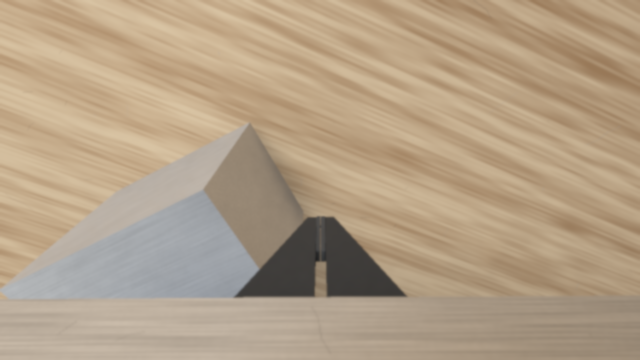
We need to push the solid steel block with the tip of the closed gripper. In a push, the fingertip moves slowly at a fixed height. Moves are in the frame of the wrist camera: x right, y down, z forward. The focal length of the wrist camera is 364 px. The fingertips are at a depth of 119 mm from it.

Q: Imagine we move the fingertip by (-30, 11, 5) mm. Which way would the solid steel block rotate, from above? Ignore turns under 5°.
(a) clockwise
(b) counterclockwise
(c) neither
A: c

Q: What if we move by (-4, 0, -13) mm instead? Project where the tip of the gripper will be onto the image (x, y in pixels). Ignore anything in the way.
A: (305, 226)

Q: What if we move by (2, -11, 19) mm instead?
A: (326, 186)
